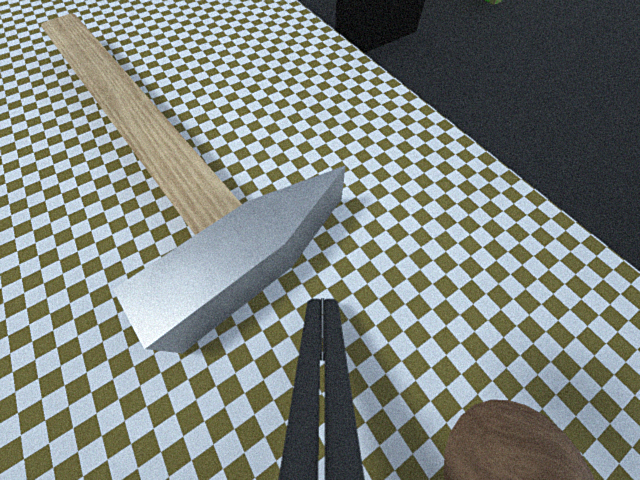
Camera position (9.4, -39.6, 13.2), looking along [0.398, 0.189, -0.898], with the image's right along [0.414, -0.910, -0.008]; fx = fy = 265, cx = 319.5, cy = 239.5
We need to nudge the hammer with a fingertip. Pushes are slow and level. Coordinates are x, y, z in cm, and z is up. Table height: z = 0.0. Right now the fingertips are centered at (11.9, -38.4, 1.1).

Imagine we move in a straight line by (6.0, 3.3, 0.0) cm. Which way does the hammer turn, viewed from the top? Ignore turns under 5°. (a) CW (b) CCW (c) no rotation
b
